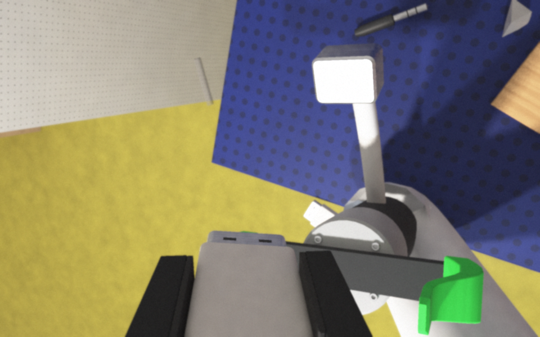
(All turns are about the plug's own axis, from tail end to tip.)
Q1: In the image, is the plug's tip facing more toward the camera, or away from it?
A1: away
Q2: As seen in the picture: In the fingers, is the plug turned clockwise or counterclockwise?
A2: clockwise
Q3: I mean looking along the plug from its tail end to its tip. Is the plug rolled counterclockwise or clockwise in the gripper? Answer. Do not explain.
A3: clockwise
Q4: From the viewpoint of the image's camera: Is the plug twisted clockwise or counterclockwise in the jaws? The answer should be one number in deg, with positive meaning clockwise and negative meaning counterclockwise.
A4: 6
